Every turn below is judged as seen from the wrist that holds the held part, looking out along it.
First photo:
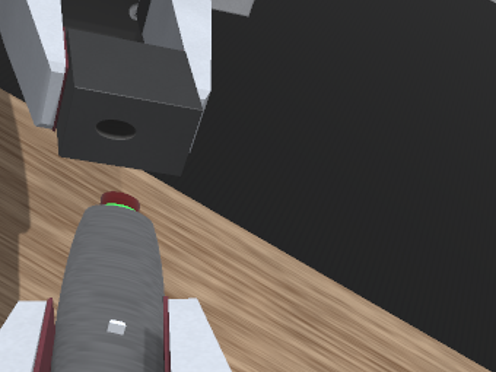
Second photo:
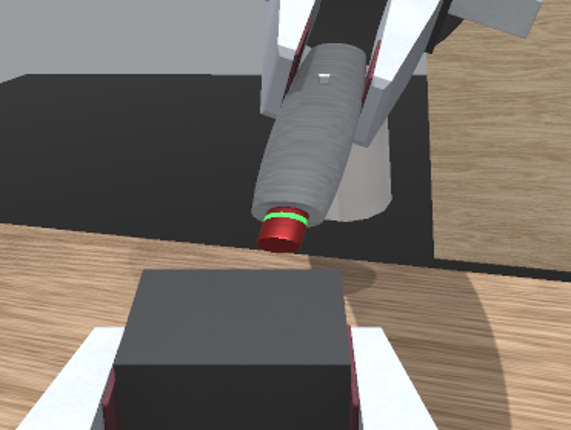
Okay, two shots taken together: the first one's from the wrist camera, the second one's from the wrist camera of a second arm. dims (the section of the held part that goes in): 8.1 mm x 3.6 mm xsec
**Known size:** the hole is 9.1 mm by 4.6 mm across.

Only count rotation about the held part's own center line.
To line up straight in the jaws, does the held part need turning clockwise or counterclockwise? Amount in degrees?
15.3 deg counterclockwise

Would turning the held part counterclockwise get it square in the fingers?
Yes
